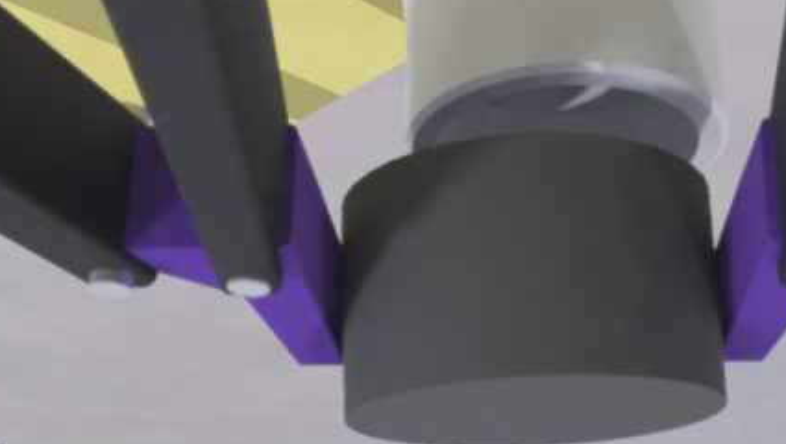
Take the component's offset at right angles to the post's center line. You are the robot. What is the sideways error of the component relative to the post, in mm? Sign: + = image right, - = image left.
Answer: -6 mm

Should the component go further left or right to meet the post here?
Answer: right

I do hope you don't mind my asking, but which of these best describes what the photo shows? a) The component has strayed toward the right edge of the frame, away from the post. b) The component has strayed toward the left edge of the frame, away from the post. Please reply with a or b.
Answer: b

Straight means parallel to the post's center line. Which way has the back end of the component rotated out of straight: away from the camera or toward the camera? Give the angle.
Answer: Away from the camera, 3°

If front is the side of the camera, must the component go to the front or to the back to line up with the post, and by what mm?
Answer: To the back, 1 mm.

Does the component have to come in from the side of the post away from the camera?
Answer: No

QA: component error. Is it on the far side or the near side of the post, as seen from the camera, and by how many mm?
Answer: Near side, 1 mm
